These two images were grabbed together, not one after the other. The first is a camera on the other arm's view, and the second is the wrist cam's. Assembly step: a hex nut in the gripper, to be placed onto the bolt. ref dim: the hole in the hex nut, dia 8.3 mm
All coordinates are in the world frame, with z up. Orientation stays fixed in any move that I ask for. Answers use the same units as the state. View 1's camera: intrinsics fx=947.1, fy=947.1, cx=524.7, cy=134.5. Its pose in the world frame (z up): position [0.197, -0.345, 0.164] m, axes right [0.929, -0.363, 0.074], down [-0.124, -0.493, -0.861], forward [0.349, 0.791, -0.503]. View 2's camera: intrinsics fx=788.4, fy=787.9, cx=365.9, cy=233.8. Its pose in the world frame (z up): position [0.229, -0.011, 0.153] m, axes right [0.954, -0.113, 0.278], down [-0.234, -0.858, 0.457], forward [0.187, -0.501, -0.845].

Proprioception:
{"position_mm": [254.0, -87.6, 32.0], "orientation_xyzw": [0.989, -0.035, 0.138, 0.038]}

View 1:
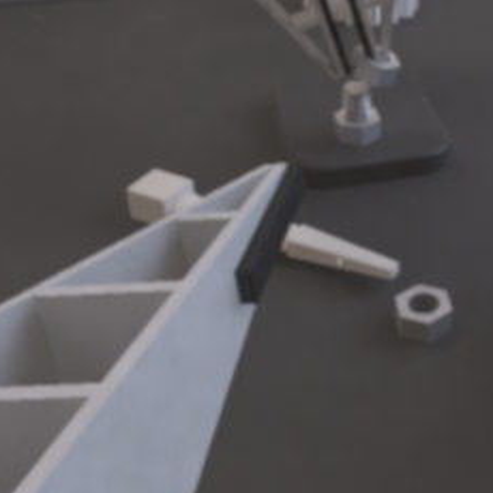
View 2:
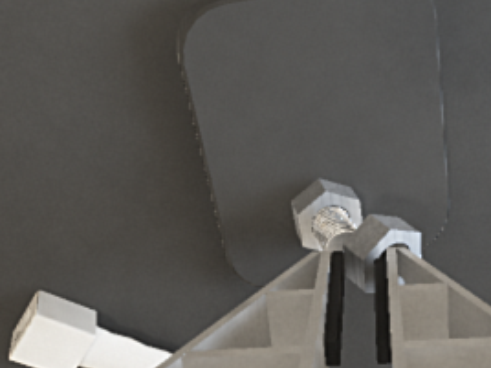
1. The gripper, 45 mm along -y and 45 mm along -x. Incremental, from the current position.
[-45.0, -45.0, 0.0]
